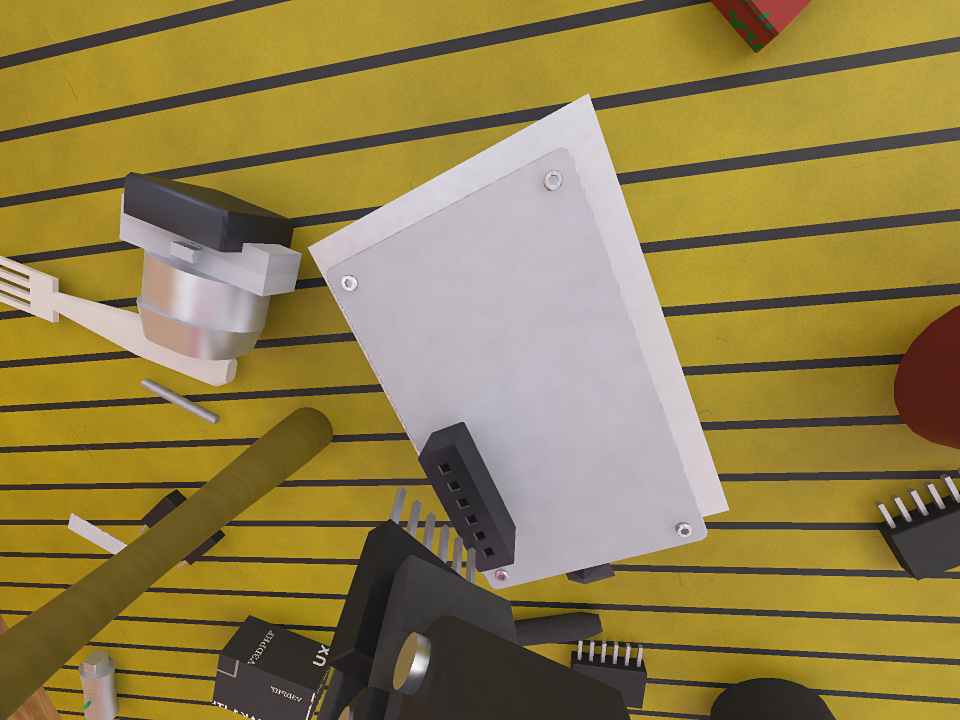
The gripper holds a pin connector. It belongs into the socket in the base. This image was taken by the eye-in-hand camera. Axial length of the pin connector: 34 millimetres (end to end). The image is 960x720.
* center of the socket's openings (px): (467, 511)
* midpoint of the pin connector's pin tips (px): (438, 521)
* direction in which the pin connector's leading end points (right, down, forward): [0.01, -0.44, 0.90]
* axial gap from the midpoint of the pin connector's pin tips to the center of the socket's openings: 2.8 mm
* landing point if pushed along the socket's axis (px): (441, 513)
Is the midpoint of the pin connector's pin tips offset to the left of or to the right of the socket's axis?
left
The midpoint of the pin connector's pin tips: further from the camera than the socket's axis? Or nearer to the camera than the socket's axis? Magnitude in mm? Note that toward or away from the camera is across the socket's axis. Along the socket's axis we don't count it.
further, 2.8 mm
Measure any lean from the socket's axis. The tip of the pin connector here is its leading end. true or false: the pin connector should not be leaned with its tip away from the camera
false
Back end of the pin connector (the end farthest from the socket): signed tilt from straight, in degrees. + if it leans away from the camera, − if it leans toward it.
8°
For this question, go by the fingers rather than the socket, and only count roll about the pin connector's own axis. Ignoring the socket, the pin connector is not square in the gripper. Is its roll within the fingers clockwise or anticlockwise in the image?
Clockwise
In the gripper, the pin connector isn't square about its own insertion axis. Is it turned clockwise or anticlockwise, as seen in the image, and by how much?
clockwise, 18°
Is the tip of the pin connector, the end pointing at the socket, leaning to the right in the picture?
No
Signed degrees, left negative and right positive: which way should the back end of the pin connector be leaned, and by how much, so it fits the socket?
-9°
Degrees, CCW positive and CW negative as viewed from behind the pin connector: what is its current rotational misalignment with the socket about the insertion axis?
13°
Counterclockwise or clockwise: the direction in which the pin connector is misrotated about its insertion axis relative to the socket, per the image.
counterclockwise
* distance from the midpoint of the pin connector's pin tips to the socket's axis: 6.6 mm
